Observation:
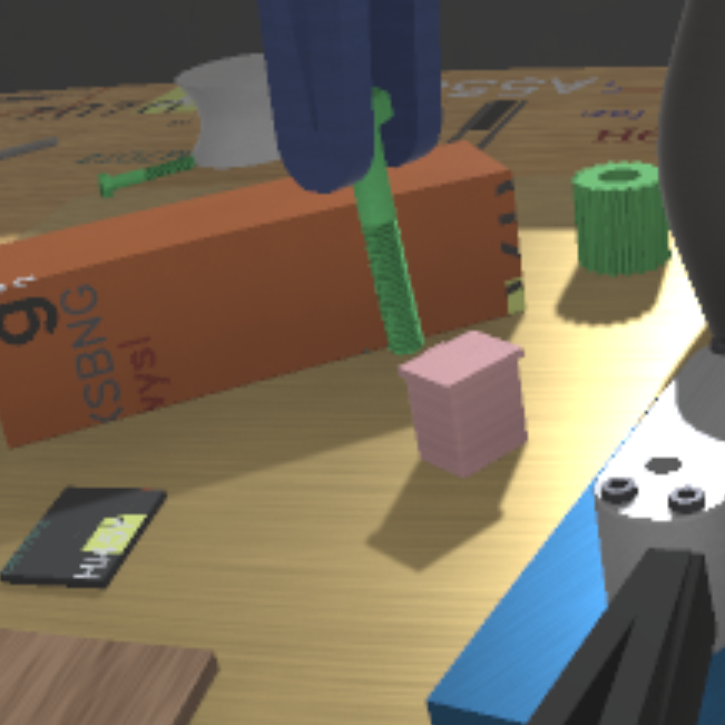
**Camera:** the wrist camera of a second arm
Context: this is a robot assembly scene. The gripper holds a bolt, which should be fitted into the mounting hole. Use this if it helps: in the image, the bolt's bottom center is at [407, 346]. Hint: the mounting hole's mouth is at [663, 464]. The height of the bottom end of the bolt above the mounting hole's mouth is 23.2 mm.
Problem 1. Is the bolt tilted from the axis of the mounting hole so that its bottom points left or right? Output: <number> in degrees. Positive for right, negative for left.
4
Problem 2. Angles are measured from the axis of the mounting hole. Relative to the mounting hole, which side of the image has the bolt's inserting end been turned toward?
Right
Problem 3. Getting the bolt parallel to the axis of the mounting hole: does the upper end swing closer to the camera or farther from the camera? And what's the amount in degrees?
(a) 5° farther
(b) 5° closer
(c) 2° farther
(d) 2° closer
a
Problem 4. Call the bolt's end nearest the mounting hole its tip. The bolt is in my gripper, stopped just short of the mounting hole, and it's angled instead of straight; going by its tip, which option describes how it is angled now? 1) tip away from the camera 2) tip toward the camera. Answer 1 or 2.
1
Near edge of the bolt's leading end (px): [406, 355]
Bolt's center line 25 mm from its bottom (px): [369, 178]
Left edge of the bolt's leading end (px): [390, 349]
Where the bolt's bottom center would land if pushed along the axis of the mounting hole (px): [431, 491]
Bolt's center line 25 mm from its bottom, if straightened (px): [383, 171]
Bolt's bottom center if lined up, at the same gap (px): [652, 320]
